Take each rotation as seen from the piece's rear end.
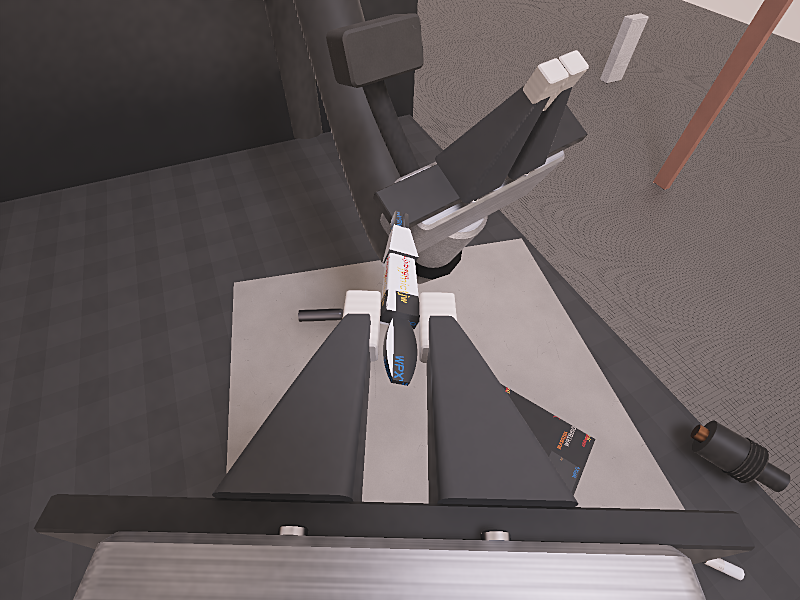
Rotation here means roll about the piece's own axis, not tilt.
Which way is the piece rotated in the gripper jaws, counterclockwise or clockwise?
clockwise
